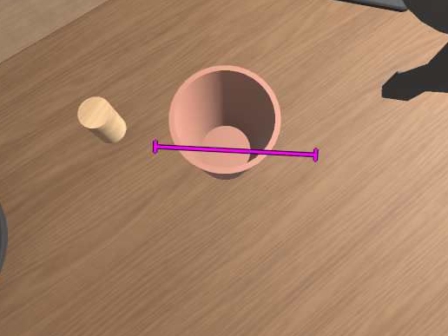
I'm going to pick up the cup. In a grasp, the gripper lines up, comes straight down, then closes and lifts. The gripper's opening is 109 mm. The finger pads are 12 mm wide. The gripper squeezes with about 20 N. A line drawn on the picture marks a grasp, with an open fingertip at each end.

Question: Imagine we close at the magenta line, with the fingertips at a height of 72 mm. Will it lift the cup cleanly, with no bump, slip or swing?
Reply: Yes
